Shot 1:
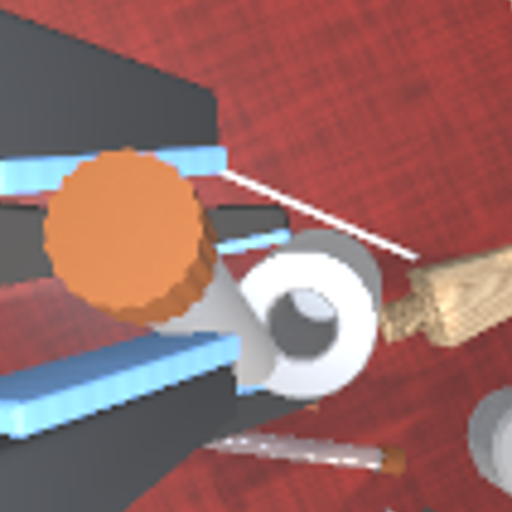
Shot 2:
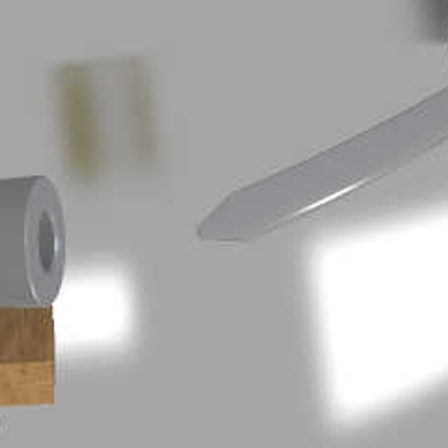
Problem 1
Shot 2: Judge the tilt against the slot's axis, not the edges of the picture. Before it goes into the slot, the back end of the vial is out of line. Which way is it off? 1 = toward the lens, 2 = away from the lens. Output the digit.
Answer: 2
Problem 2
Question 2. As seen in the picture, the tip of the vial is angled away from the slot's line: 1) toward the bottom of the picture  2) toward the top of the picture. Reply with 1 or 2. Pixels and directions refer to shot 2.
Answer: 1
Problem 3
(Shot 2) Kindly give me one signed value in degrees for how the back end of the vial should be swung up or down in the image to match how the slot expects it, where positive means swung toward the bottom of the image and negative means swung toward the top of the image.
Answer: +16°
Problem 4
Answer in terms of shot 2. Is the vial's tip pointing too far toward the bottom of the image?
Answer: Yes
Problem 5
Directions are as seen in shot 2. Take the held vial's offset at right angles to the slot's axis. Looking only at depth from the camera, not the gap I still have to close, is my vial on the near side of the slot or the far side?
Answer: It's on the near side.
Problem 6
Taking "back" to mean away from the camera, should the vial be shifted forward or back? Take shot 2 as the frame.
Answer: back
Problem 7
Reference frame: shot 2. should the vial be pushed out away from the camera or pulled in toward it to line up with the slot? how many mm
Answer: pushed out away from the camera, 4.8 mm
